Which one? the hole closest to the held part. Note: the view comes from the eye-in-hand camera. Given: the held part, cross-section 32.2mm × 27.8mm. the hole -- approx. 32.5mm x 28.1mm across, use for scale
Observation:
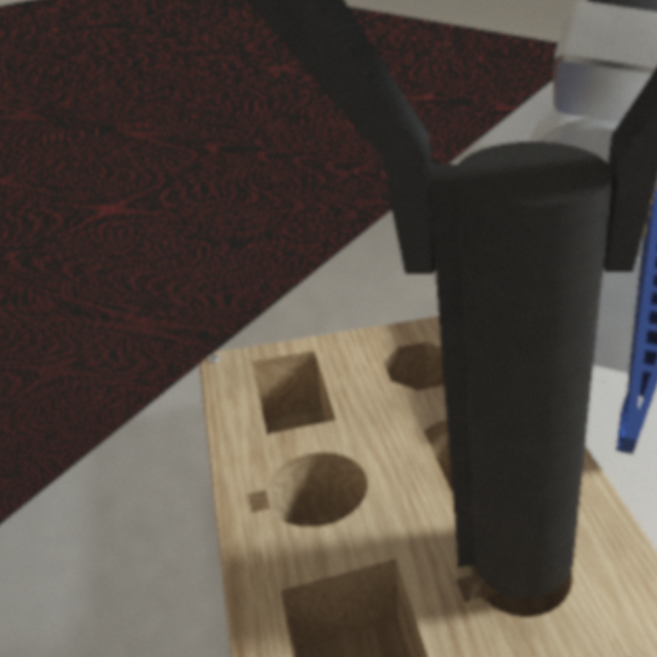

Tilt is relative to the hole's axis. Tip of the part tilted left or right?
Right

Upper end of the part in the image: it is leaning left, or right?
left

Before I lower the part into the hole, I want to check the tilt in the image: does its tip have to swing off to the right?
No

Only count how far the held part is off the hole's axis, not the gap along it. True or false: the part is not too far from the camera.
False

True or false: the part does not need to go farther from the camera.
True

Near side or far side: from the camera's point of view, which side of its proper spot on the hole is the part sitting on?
Far side

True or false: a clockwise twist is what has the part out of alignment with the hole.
True
